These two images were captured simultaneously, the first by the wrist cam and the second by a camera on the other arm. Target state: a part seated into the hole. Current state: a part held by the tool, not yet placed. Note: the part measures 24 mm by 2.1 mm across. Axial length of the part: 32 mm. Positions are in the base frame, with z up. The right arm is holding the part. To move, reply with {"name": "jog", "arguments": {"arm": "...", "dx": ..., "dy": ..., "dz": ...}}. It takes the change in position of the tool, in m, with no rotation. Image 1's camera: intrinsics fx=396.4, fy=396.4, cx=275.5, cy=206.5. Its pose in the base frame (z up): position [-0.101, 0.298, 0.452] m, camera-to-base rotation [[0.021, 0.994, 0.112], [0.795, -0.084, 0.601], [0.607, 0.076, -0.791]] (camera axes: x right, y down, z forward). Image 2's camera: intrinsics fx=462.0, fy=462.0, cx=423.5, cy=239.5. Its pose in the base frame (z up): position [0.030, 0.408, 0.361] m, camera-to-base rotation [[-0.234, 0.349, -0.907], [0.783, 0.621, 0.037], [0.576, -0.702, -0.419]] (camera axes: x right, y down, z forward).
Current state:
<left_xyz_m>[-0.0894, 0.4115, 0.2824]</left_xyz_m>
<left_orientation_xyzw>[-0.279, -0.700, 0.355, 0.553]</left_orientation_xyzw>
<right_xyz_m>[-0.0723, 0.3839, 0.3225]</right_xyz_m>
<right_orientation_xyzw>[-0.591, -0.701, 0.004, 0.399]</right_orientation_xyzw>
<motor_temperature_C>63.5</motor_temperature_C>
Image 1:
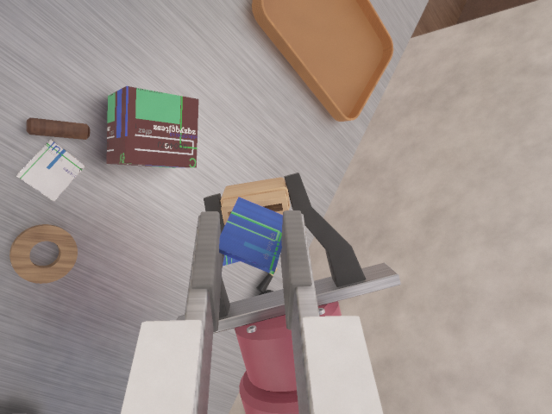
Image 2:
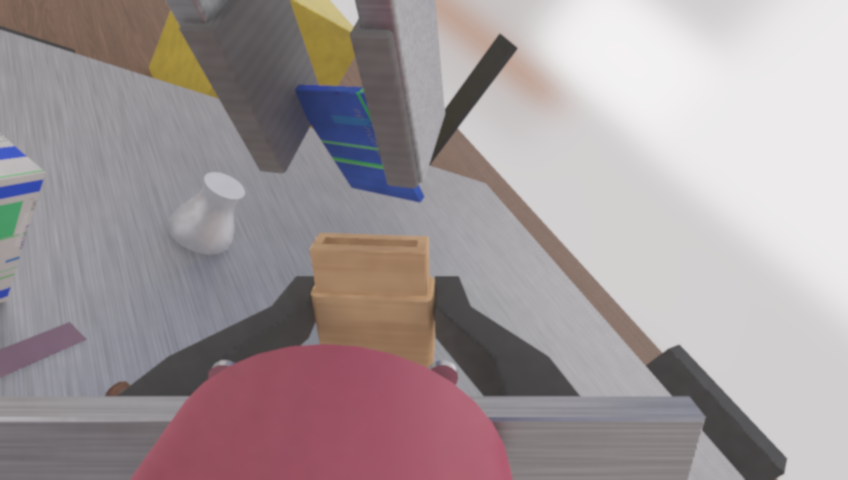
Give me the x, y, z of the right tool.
[-0.0723, 0.3839, 0.3225]
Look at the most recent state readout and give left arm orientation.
[-0.279, -0.700, 0.355, 0.553]
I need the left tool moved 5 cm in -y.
{"name": "jog", "arguments": {"arm": "left", "dx": 0.0000, "dy": -0.0500, "dz": 0.0000}}
